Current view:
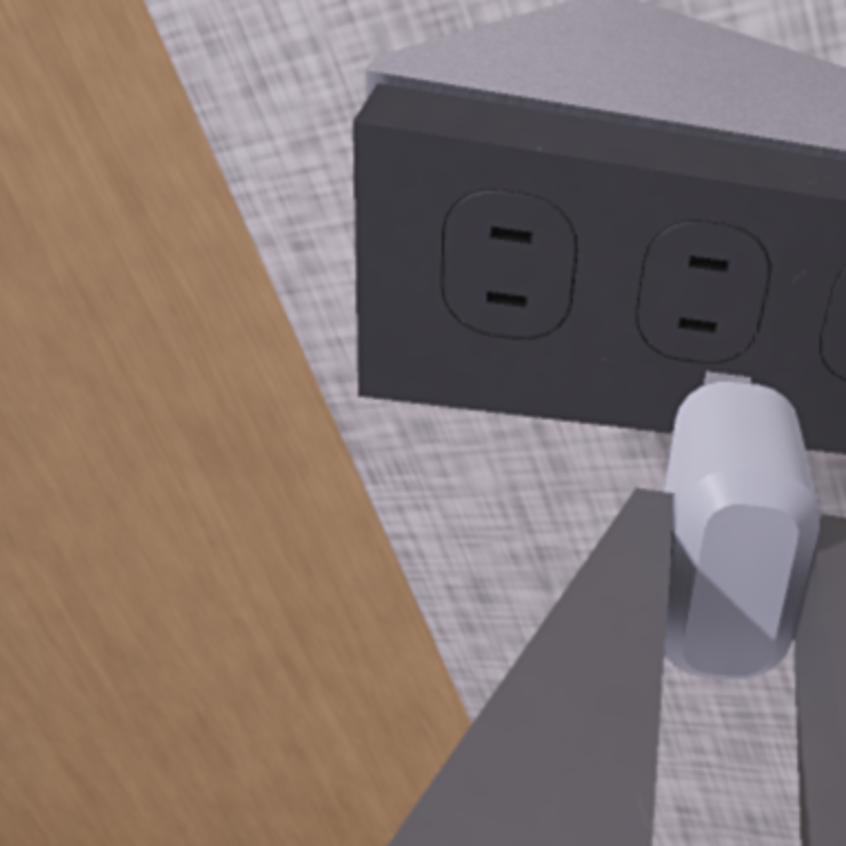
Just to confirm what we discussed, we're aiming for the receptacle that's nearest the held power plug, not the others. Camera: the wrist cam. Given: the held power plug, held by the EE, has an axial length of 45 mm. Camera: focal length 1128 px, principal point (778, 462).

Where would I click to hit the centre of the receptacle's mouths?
(703, 295)

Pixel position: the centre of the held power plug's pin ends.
(720, 418)

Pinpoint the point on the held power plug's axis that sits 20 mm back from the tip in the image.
(727, 485)

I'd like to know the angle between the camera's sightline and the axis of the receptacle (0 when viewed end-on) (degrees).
28

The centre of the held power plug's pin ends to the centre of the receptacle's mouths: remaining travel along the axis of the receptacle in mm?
48 mm

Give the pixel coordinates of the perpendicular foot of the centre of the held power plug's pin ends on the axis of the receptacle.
(711, 447)

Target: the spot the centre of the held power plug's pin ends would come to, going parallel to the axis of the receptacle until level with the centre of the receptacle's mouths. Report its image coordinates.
(710, 269)

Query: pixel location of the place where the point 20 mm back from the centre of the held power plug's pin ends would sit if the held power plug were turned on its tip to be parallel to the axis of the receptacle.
(726, 502)

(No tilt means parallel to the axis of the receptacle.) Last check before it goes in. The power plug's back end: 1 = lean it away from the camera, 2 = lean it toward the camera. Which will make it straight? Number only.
1

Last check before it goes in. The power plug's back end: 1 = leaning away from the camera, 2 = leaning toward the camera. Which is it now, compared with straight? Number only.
2

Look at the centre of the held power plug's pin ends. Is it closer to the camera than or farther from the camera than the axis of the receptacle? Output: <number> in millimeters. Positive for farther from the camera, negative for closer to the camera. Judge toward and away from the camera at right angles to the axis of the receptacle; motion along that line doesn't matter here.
-5

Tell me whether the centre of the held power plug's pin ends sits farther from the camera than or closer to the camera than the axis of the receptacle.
closer

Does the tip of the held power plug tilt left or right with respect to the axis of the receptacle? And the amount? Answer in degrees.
1 degree left

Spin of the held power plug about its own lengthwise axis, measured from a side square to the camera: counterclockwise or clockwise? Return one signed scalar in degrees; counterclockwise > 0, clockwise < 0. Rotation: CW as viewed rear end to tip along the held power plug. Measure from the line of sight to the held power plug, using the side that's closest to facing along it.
-15
